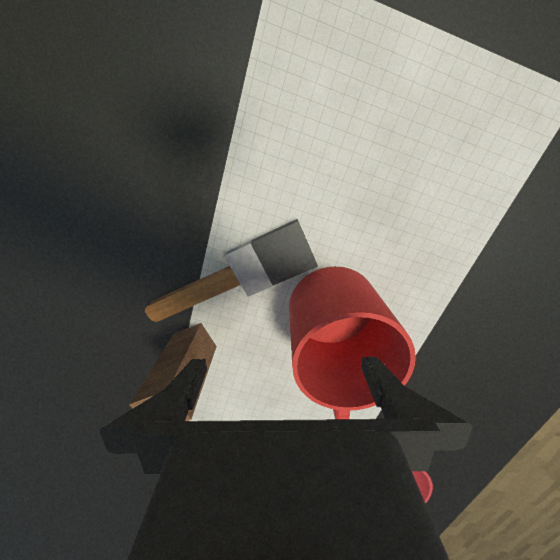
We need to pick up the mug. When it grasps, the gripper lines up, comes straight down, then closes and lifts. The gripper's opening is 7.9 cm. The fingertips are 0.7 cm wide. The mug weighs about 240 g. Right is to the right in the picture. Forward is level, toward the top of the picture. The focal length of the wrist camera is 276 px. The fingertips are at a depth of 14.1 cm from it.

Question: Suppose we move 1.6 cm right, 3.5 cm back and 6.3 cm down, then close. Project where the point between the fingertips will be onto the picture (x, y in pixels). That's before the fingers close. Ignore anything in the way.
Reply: [302, 344]

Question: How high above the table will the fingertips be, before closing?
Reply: 6.8 cm

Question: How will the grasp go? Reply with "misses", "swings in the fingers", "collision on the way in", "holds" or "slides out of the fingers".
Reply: holds
